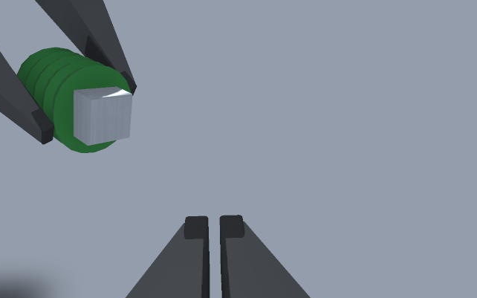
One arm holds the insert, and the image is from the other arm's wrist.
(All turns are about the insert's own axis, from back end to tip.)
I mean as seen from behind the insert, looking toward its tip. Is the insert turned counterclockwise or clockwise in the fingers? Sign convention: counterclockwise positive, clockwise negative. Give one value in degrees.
19.4
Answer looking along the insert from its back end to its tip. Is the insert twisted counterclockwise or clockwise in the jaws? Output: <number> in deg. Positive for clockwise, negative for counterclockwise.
-19.4
